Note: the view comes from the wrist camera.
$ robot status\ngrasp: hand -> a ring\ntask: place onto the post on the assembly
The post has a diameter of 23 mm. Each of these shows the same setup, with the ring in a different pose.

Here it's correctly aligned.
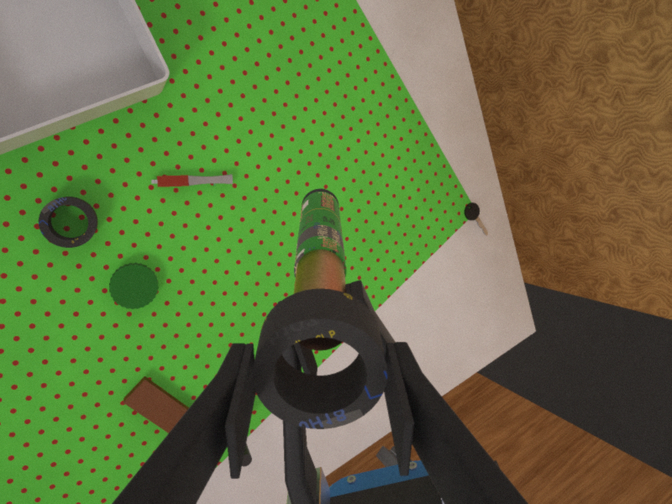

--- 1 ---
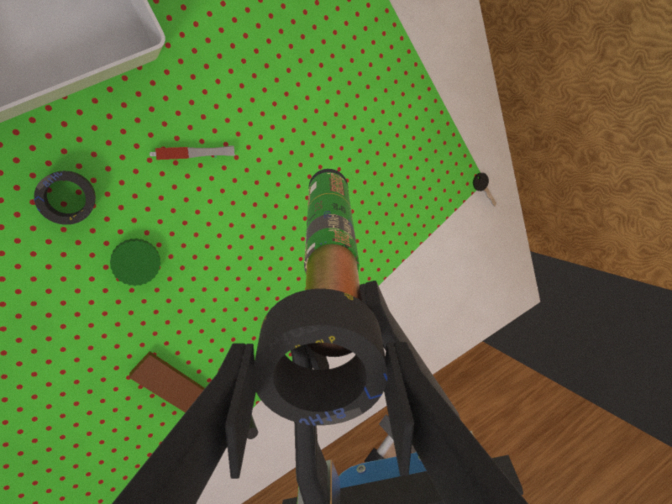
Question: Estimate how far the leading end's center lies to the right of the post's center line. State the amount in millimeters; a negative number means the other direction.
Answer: -5
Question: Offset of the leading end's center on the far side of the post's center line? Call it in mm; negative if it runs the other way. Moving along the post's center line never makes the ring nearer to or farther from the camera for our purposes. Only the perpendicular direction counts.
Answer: 1
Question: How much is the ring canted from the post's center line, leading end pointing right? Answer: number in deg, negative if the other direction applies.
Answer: 0
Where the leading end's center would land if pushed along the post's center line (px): [320, 334]
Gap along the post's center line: 2 mm

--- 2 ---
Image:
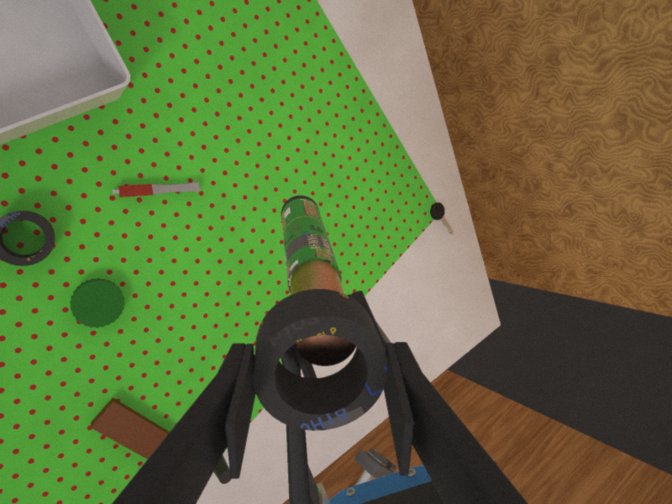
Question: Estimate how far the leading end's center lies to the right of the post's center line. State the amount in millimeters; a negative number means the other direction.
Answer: -4
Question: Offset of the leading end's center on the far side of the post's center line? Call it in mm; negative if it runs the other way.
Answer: -2
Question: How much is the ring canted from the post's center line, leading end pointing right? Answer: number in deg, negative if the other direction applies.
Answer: 0
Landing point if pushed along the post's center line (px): [315, 338]
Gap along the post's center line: 3 mm

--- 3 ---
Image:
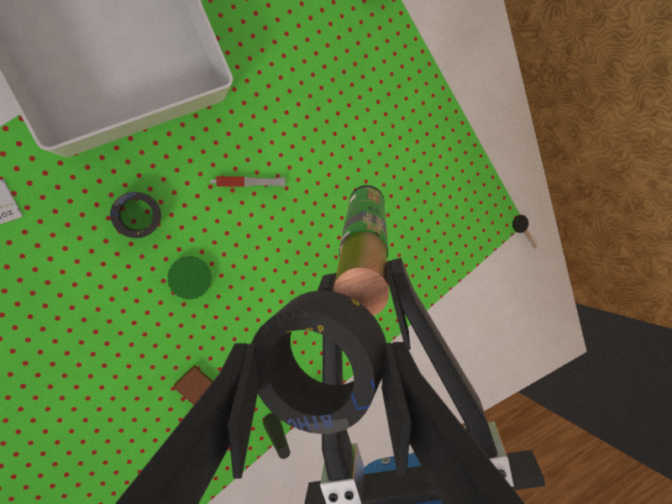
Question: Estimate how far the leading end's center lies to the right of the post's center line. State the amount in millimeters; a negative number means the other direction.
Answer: -10
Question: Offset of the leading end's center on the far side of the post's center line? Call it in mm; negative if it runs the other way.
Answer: 9
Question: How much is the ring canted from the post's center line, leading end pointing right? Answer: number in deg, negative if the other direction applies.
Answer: 14
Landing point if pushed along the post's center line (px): [335, 311]
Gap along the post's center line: 28 mm

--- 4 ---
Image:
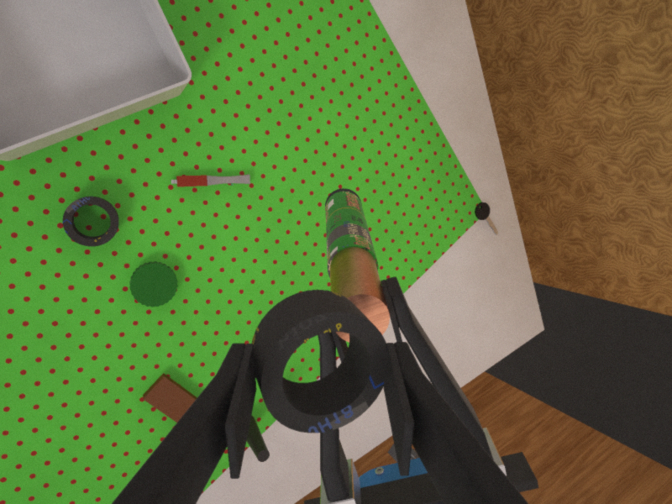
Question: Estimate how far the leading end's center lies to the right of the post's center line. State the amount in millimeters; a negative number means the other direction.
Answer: -20
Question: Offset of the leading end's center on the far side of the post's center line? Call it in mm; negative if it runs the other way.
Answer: -1
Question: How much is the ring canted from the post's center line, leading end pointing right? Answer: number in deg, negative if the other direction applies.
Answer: -18
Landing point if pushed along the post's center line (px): [311, 319]
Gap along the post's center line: 18 mm

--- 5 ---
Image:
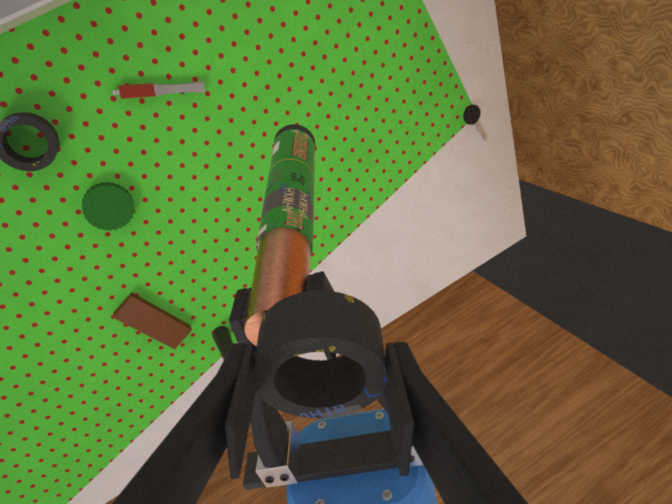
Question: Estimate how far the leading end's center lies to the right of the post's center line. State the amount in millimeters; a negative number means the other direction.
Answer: 16
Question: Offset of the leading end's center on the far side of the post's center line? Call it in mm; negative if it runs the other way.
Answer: -3
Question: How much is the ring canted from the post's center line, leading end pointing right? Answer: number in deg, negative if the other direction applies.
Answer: 0
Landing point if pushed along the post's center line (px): [320, 326]
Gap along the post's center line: 3 mm

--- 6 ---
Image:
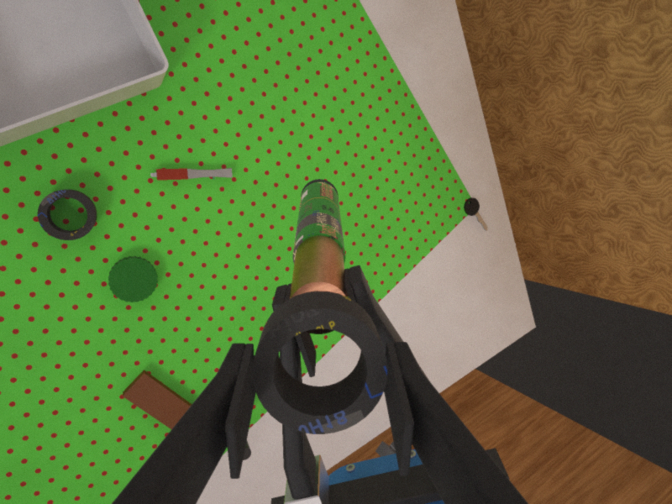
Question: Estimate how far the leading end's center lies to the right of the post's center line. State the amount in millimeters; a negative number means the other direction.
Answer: 0
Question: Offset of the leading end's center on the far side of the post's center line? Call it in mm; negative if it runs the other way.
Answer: 9
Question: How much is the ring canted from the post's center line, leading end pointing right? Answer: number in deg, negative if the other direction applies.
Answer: -1
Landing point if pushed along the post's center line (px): [319, 328]
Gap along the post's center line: 13 mm

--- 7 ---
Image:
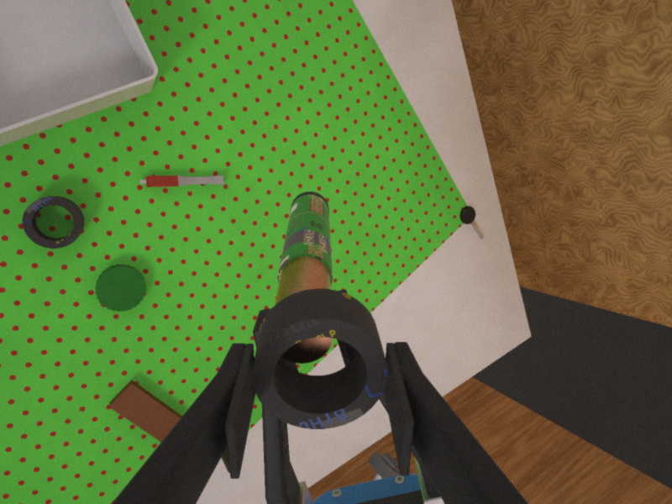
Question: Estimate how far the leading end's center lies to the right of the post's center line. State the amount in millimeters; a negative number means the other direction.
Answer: 6
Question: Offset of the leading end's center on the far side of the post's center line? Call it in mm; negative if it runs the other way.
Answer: 0
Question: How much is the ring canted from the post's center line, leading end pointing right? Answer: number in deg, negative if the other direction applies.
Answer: -2
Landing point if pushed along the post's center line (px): [318, 338]
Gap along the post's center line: 2 mm
